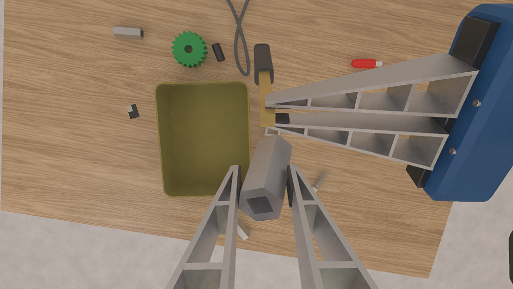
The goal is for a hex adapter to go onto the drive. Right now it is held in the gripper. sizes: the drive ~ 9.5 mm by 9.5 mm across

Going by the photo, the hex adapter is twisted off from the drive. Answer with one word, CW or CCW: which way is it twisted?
CCW

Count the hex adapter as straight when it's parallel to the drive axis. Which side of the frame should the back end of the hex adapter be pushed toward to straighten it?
Right

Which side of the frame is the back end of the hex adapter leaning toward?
Left

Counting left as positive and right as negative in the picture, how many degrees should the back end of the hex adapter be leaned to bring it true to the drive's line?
-12°

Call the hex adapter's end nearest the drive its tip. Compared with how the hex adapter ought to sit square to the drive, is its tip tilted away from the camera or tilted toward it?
Away from the camera

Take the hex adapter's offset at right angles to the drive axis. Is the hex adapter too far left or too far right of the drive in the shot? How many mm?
Right, 2 mm

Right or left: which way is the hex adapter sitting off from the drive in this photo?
right

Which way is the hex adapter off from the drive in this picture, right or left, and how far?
Right, 2 mm

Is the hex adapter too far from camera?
Yes

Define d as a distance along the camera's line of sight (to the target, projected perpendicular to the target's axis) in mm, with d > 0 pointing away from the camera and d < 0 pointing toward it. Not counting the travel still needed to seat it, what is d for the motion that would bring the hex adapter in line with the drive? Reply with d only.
-7

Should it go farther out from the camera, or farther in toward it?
Farther in toward the camera, 7 mm.
